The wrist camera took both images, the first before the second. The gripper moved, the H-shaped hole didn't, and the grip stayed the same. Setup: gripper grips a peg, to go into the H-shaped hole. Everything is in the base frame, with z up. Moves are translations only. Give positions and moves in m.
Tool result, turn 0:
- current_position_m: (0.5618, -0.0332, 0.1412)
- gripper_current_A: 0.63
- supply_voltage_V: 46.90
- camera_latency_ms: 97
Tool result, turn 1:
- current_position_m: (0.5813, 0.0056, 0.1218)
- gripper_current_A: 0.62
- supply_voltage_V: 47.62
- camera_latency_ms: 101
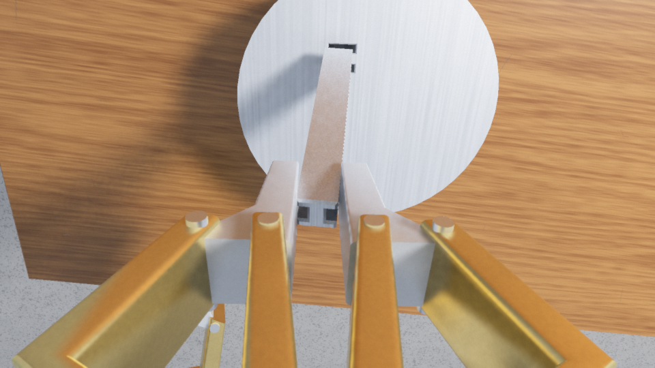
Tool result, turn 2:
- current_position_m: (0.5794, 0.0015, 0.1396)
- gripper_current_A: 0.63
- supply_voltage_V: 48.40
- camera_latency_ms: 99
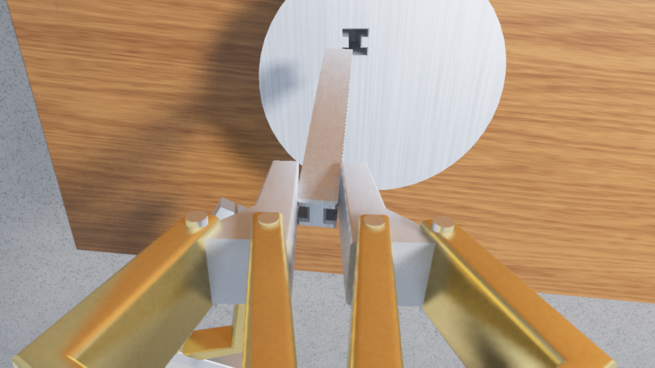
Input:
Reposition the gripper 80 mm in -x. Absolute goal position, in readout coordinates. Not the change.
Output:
(0.4994, 0.0015, 0.1396)
